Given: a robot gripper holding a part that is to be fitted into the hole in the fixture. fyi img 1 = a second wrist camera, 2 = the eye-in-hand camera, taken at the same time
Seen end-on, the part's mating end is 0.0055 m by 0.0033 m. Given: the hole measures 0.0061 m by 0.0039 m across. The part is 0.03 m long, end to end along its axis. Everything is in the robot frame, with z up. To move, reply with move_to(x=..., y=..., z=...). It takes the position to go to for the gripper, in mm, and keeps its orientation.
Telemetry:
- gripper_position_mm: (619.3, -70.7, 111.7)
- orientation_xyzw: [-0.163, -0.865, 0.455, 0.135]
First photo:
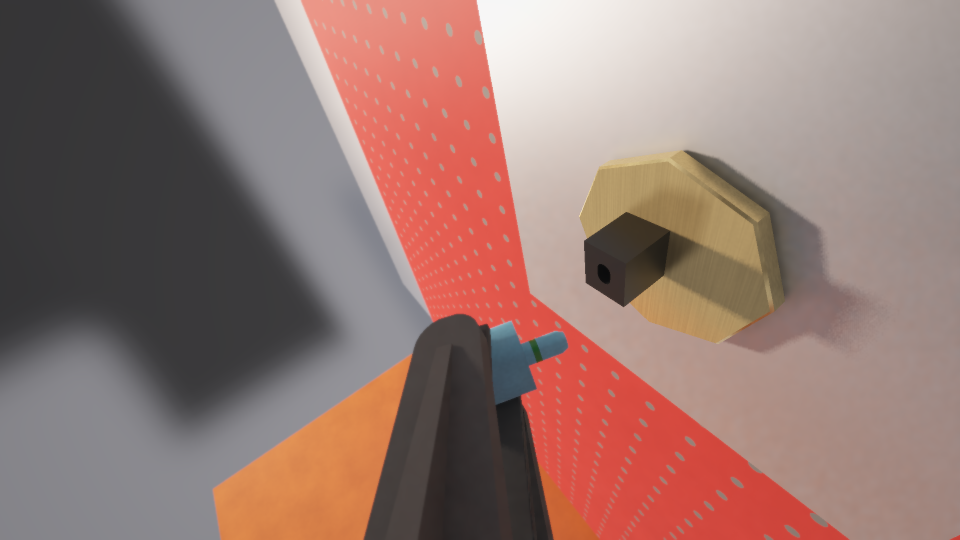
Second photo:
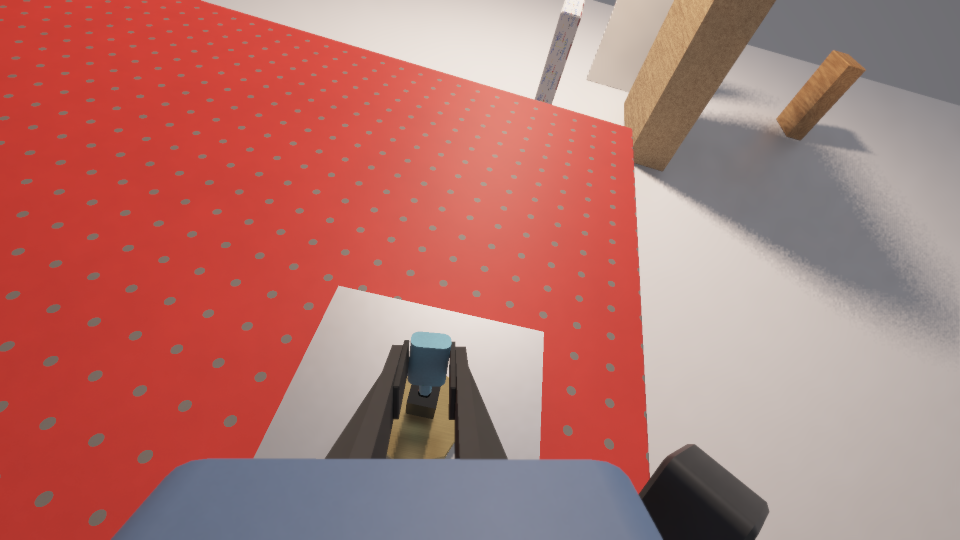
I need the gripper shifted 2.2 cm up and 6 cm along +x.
move_to(x=679.3, y=-70.7, z=133.7)
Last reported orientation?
[-0.163, -0.865, 0.455, 0.135]
